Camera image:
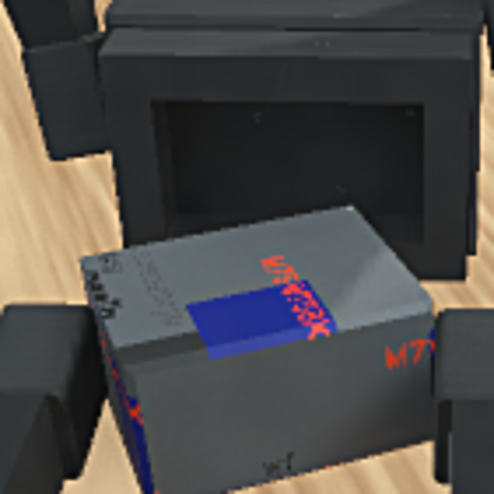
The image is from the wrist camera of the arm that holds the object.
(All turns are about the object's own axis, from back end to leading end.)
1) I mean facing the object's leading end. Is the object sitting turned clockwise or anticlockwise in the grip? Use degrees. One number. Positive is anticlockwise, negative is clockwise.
-3
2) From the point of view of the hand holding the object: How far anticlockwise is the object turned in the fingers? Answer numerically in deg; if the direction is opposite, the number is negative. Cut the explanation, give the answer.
3
